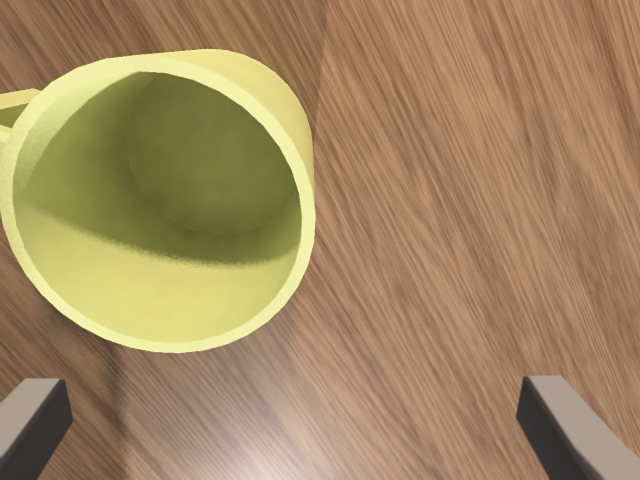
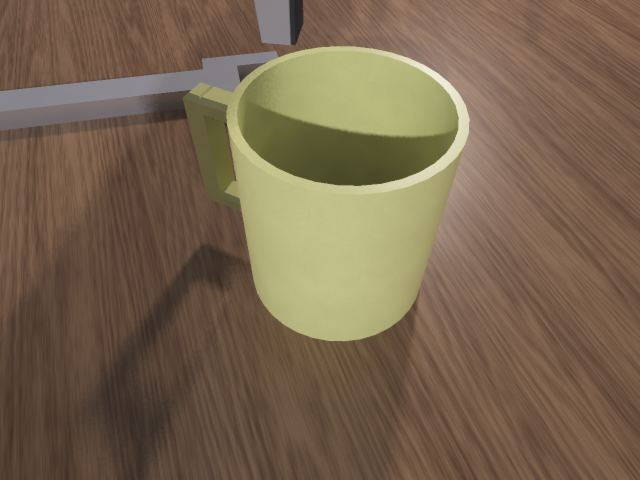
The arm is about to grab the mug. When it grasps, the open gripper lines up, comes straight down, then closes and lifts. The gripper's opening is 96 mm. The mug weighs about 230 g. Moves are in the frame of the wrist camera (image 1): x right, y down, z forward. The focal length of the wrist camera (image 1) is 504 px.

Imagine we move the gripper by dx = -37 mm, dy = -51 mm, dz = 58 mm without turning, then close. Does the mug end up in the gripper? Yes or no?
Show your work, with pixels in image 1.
Open fingertips: [45, 187] and [339, 188]
Their height above the table: 57 mm
Way in: clear.
The fingers overlap it by 34 mm from their tips.
Width at the pads: 82 mm
Once gripped, the pads press on it head-on.
Weight: about 230 g
Center of mass: [183, 167], 5 mm horizontally from the middle of where it's gripped
The pads can hold that.
Answer: Yes

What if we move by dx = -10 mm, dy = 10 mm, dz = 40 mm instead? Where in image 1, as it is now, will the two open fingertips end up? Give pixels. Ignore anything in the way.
[103, 391] and [431, 389]

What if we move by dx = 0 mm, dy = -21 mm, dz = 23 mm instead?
[114, 291] and [483, 291]

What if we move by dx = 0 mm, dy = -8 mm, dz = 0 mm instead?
[69, 360] and [518, 358]

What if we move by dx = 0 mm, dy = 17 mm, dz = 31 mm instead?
[128, 424] and [476, 422]
